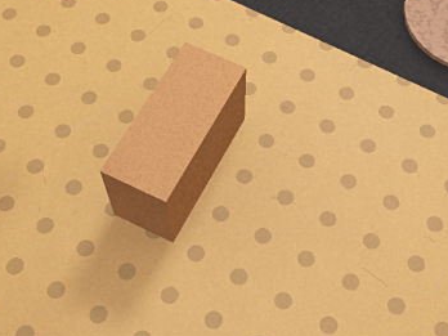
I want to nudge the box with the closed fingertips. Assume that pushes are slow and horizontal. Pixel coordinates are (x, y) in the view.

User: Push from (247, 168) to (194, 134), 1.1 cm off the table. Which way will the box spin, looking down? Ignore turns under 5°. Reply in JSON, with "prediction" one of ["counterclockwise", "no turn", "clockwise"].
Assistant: {"prediction": "counterclockwise"}
